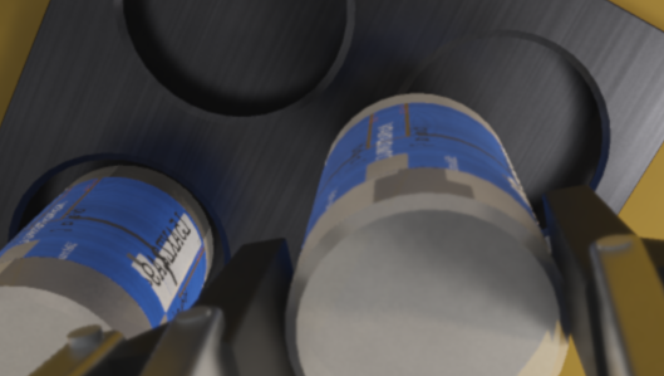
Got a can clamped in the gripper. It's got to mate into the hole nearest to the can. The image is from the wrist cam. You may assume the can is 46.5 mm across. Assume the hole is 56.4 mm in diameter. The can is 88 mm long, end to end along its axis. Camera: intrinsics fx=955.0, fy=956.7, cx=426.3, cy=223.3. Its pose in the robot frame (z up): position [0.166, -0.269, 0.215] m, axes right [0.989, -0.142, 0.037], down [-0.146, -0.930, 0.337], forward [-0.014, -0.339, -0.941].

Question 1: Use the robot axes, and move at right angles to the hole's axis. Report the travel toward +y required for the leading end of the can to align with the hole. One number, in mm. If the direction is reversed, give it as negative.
2
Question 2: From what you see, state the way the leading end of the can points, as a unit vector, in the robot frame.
[0.00, -0.03, -1.00]
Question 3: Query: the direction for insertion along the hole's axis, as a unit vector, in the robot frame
[0.00, 0.00, -1.00]
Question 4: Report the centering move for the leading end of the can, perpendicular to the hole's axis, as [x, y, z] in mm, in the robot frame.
[22.7, 1.8, 0.0]
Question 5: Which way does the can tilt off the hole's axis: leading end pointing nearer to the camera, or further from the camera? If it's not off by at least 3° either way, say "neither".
neither
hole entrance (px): [498, 143]
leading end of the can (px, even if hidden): [417, 185]
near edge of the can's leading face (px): [395, 103]
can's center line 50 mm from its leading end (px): [422, 254]
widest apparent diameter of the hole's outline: 212 px
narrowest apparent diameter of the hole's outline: 202 px
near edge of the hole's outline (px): [474, 40]
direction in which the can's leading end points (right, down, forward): [-0.03, -0.31, 0.95]
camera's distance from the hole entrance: 25.6 cm
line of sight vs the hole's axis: 16°
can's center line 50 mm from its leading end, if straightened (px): [423, 260]
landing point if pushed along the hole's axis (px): [415, 162]
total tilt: 2°
